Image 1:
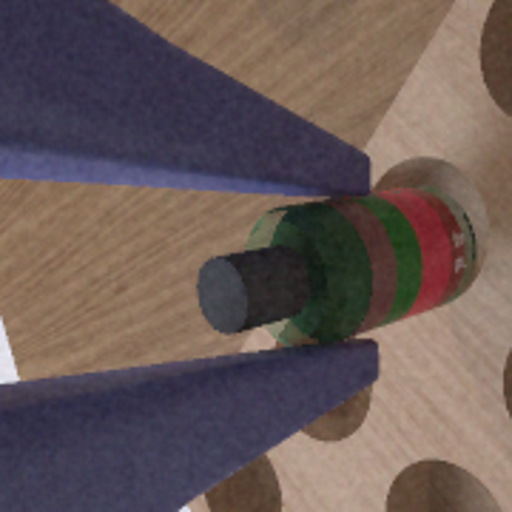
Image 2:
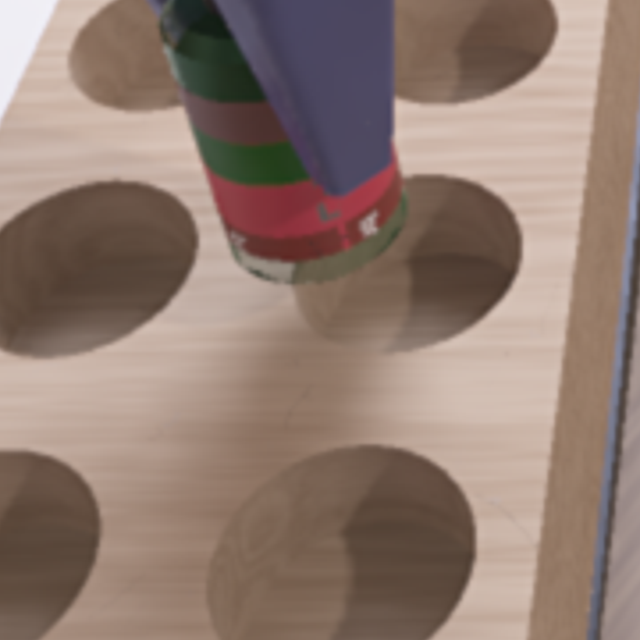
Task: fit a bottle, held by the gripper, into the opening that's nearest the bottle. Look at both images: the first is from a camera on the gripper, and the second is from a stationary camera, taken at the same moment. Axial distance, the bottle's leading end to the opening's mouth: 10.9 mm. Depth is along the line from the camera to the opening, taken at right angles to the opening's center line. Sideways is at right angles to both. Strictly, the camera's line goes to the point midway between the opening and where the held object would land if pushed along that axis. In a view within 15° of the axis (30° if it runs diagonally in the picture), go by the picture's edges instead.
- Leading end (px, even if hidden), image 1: (430, 245)
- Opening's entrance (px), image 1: (421, 232)
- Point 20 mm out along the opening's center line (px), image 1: (360, 237)
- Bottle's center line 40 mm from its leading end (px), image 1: (271, 284)
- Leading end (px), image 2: (322, 231)
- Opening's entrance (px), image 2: (408, 259)
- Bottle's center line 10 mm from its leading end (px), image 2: (305, 172)
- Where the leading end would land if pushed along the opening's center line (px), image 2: (339, 287)
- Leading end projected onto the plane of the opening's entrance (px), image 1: (461, 242)

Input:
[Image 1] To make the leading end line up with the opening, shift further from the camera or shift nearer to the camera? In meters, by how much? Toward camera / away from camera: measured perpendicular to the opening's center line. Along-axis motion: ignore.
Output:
Further, 0.0090 m

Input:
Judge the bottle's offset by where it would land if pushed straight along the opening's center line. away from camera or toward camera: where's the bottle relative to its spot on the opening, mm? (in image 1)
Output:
toward camera, 9.0 mm

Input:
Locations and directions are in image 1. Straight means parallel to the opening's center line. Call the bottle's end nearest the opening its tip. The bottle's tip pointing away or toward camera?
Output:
toward

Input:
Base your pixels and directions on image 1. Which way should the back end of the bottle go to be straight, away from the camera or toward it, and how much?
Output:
Toward the camera, 3 degrees.

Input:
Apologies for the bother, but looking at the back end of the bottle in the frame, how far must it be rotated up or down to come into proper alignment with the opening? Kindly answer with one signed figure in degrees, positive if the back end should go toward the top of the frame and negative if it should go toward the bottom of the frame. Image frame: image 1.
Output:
+5°

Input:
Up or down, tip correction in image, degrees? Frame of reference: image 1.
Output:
Down 5°

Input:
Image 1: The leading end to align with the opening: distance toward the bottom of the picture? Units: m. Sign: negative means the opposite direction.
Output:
-0.0026

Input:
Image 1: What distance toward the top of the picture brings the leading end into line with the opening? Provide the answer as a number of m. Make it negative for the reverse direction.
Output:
0.0026

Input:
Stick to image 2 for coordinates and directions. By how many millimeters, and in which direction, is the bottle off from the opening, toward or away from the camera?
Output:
1.0 mm toward the camera

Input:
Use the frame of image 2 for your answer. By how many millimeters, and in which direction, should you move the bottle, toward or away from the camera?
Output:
1.0 mm away from the camera
